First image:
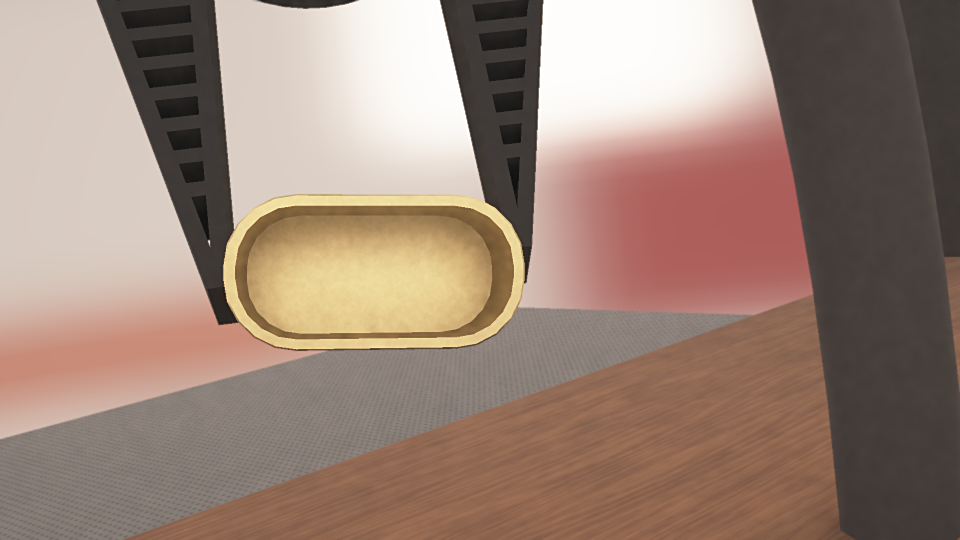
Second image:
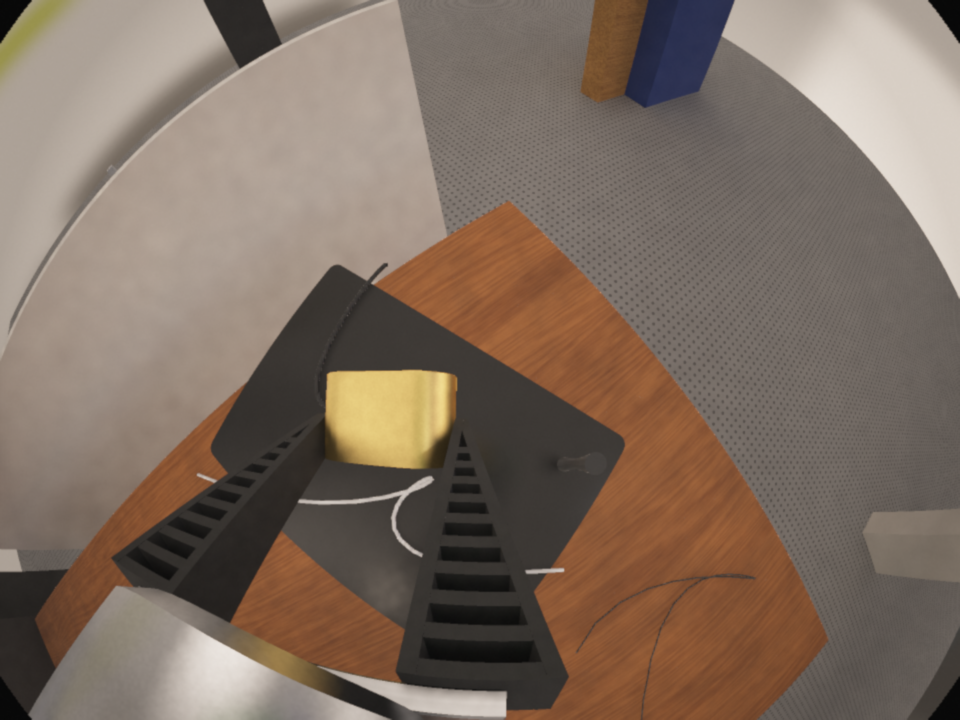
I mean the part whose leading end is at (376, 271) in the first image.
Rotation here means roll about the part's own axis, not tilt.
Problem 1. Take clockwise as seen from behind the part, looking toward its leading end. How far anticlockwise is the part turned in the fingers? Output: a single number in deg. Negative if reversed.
7
